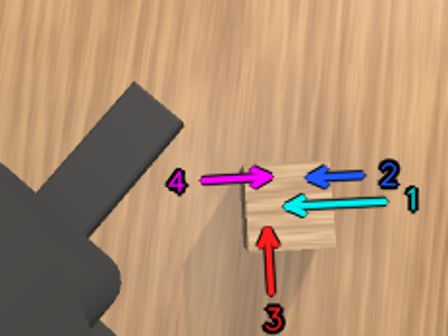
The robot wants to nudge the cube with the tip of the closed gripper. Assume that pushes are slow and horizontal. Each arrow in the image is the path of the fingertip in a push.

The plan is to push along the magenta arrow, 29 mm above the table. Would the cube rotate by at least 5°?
Yes
